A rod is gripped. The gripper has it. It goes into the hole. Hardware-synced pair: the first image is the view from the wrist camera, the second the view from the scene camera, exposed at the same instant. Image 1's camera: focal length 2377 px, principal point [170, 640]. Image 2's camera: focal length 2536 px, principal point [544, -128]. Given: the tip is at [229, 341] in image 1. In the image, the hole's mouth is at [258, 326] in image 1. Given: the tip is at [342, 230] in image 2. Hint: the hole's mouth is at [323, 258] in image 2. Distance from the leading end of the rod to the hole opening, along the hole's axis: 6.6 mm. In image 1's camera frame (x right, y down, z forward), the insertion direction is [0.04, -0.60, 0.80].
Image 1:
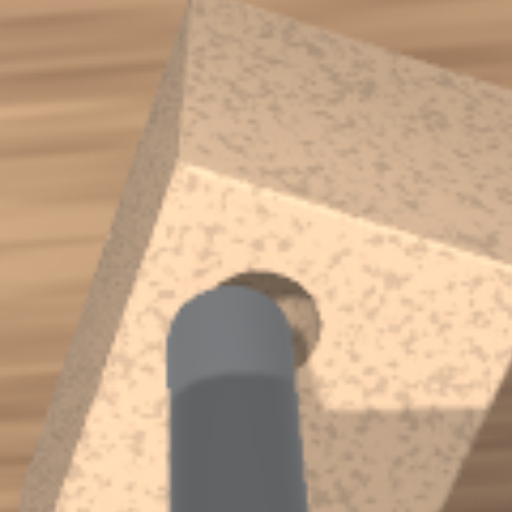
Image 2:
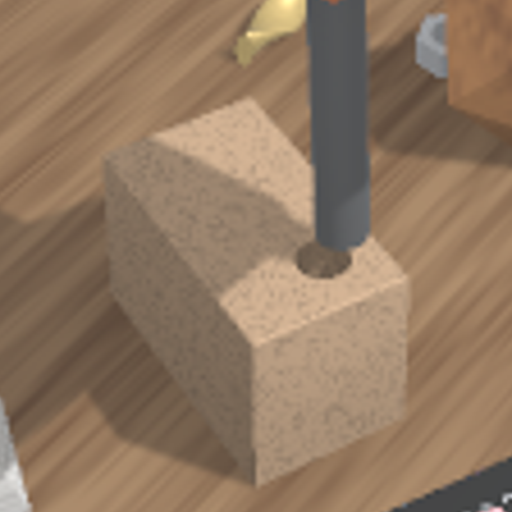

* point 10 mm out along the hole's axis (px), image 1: [257, 392]
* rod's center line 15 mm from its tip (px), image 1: [235, 446]
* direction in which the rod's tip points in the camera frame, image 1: [-0.01, -0.60, 0.80]
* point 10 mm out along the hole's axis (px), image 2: [323, 216]
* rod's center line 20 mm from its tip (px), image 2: [340, 145]
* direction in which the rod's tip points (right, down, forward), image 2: [-0.03, 0.79, 0.61]
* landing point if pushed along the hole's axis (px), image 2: [342, 258]
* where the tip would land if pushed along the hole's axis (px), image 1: [231, 299]

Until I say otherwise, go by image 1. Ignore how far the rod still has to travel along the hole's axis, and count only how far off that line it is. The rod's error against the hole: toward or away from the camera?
Toward

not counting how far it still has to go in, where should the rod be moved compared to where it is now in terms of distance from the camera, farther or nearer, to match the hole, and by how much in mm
farther, 2.3 mm

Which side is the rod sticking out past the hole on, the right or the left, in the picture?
left

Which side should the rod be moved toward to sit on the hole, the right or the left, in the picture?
right

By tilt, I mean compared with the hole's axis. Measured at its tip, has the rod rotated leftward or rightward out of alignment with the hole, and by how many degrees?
Leftward, 3°

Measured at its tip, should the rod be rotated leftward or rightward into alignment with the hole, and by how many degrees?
Rightward, 3°
